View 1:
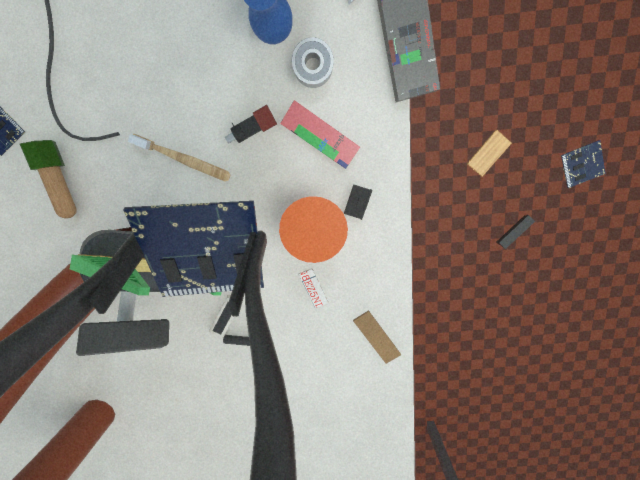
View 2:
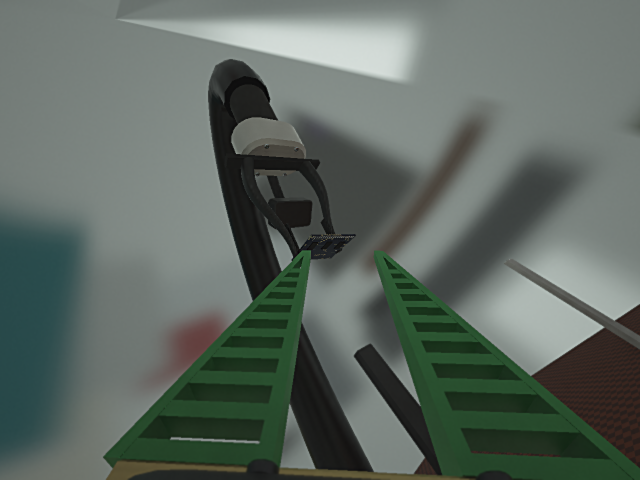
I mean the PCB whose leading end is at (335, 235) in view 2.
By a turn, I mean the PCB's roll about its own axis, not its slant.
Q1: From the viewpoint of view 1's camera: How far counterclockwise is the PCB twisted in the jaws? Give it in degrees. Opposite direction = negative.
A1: +10
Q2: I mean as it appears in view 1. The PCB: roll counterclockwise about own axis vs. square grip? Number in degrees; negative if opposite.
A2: +10
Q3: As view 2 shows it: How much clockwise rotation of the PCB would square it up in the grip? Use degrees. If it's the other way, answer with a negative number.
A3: -10
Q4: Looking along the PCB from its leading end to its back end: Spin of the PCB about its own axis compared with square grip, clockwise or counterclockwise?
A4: clockwise
